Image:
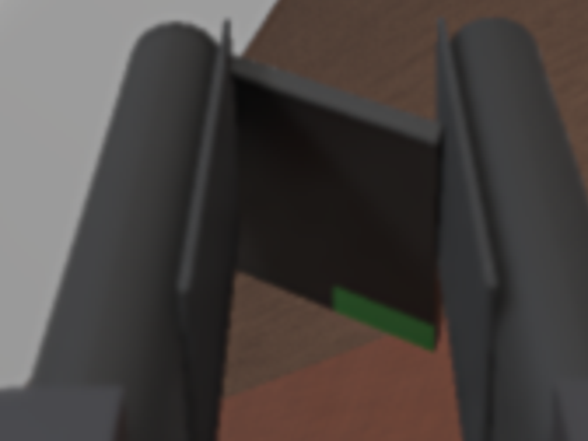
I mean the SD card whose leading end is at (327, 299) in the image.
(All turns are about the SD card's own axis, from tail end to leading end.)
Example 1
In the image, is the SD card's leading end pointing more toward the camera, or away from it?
away

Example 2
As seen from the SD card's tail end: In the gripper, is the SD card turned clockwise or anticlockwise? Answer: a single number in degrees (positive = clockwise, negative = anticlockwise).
25

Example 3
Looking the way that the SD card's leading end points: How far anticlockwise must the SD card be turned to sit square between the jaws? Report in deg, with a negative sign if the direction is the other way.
25
